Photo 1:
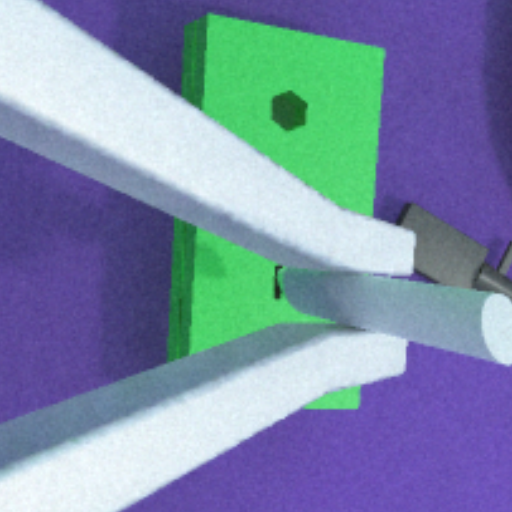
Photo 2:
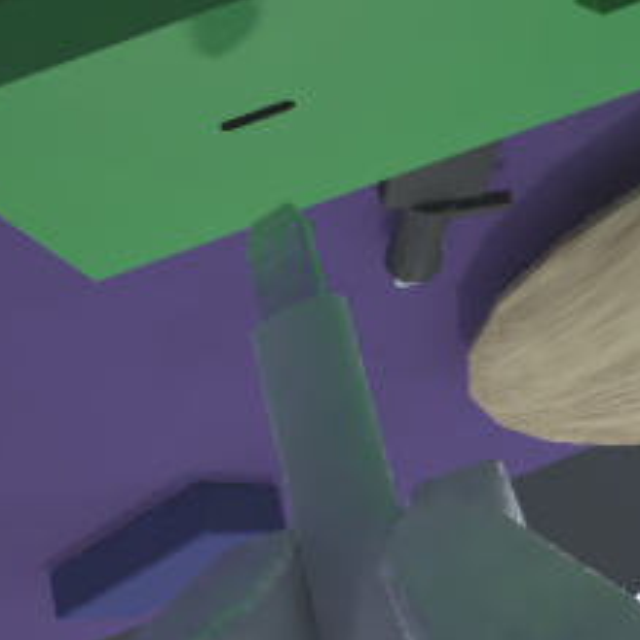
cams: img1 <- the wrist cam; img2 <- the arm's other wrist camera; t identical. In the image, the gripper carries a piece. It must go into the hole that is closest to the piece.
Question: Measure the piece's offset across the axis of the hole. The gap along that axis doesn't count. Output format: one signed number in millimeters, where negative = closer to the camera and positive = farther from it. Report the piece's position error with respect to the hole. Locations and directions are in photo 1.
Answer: -2
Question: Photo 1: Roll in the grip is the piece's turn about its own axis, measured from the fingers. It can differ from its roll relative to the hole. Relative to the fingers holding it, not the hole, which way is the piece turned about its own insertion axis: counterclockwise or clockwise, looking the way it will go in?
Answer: Counterclockwise
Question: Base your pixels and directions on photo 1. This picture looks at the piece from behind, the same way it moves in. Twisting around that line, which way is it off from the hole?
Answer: Counterclockwise.
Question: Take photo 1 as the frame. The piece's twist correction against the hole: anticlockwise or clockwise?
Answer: The twist correction is clockwise.
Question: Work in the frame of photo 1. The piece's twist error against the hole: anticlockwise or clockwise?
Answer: The twist error is anticlockwise.
